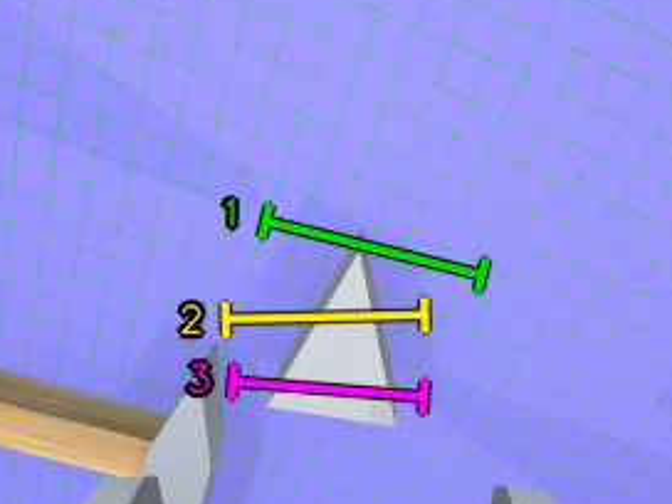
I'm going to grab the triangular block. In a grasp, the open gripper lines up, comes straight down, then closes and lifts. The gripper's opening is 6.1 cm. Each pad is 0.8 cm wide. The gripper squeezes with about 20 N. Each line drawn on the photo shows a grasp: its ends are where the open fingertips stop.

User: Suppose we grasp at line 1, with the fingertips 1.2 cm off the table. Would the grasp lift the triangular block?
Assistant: Yes.
